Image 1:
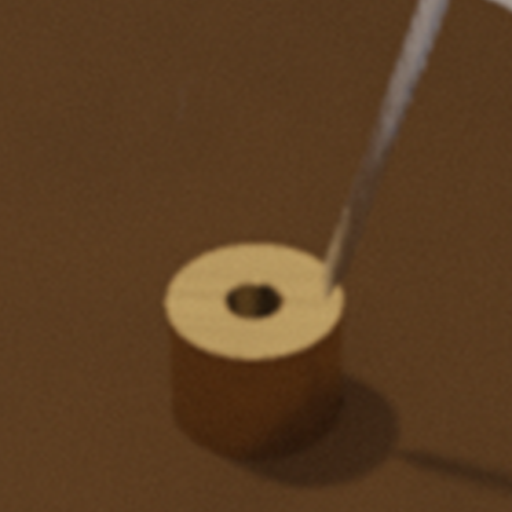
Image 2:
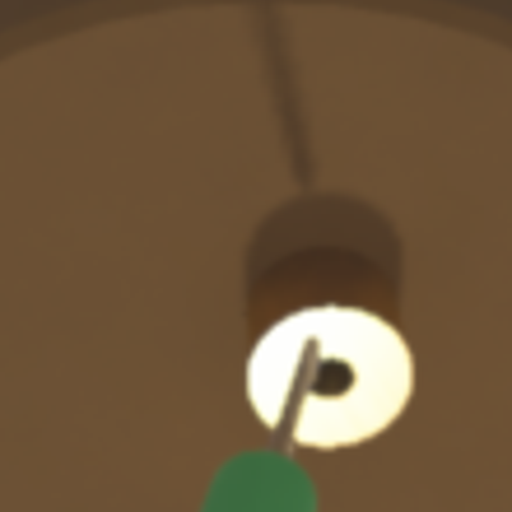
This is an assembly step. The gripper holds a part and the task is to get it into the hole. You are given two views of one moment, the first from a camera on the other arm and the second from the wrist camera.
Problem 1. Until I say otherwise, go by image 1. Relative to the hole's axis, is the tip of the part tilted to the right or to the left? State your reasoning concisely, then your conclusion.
Tip at [324, 299]
20 mm back along its center line: [400, 94]
If it were straight, that would be at [322, 87]
The difference has a component of 77.8 px to the right
At about 13.87 px/mm, that's 77.8 / 13.87 = 5.6 mm
Its back end leans asin(5.6 / 20) = 16° that way, so its tip points to the left
=> left
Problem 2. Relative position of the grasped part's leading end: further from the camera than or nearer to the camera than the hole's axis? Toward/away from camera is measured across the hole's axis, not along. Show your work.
Image 1: tip at [324, 299], hole at [254, 300]
Image 2: tip at [316, 333], hole at [330, 378]
Let g be the gap along the axis, d the offset away from image 1's camera, and s the offset to the right in image 1
s ≈ 5.3 mm
In image 1 it looks -0.1 mm out along the axis: 0.76 g + 0.65 d - 0.01 s = -0.1
In image 2 it looks -0.7 mm across the axis (right is positive): -0.87 d - 0.49 s = -0.7
Solving: g = 1.8 mm, d = -2.2 mm
=> nearer
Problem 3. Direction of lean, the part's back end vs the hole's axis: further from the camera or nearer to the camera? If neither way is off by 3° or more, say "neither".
neither
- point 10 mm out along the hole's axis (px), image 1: [251, 197]
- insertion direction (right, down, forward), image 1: [0.02, 0.74, 0.68]
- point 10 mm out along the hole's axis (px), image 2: [338, 446]
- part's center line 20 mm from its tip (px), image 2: [288, 420]
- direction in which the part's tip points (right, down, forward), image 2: [0.19, -0.28, 0.94]
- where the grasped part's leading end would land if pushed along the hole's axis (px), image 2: [314, 322]
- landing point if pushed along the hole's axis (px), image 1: [324, 317]
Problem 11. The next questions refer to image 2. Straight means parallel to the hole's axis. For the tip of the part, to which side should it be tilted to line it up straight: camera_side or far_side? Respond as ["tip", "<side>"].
["tip", "camera_side"]
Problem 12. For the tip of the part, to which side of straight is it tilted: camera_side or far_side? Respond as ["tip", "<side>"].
["tip", "far_side"]
